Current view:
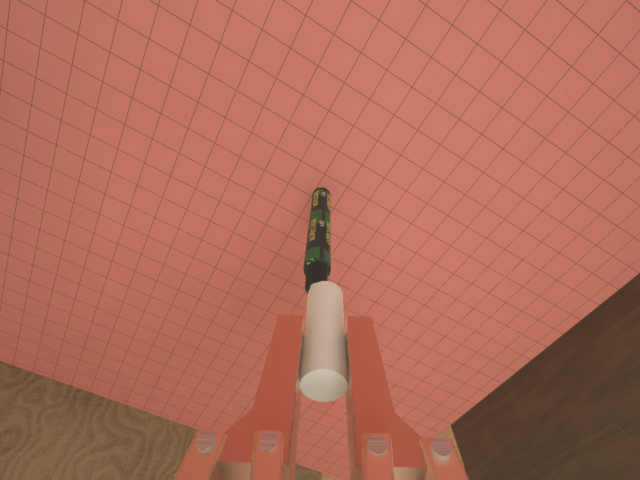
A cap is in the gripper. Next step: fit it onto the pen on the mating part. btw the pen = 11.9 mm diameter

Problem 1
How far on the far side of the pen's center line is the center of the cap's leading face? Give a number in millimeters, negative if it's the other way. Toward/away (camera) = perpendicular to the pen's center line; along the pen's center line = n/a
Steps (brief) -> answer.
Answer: Leading end at (325,294), pen at (315,301)
Gap along the axis ≈ 0.1 mm
Pushed straight on, it lands at (325,294)
Its miss has a component of 7.4 px toward the camera
Scale that way ≈ 1.76 px/mm
Offset = 7.4 / 1.76 = 4.2 mm
Answer: -4.2

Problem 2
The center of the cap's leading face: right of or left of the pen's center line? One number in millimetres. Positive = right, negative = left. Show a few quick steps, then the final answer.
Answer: Leading end at (325,294), pen at (315,301)
Gap along the axis ≈ 0.1 mm
Pushed straight on, it lands at (325,294)
Its miss has a component of 9.9 px right
Scale that way ≈ 2.19 px/mm
Offset = 9.9 / 2.19 = 4.5 mm
Answer: 4.5

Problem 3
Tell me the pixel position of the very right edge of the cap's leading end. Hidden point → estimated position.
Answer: (342,295)

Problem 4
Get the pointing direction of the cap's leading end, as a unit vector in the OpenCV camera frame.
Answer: [0.02, -0.47, 0.88]

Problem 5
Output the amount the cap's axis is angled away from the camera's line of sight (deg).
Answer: 37

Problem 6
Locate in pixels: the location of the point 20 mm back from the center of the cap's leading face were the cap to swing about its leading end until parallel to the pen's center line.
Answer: (324,325)

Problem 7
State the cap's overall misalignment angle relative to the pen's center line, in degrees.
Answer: 0
